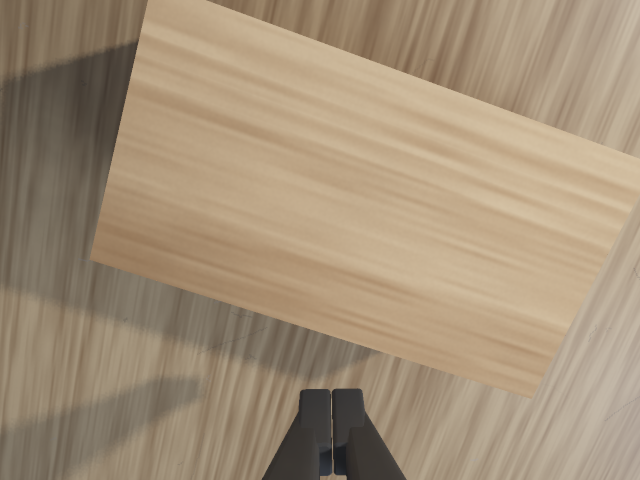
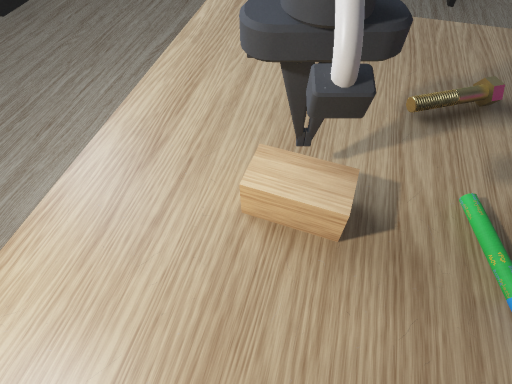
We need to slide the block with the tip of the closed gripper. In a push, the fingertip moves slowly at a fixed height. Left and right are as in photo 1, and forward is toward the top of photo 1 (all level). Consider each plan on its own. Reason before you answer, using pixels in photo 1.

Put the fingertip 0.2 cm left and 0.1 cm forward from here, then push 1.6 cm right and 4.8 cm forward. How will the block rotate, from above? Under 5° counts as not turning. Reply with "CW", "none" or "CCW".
Center of mass: (356, 191)
Path: (320, 398) to (402, 191)
Looking along the push, its line passes 0.6 cm right of the center of mass.
Pushing on the right turns it counterclockwise.
Answer: CCW

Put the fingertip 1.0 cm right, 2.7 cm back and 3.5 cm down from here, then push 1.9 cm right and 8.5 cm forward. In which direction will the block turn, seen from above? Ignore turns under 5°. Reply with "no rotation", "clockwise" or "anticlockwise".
Center of mass: (356, 191)
Path: (361, 412) to (441, 131)
Looking along the push, its line passes 2.0 cm right of the center of mass.
Pushing on the right turns it counterclockwise.
Answer: anticlockwise
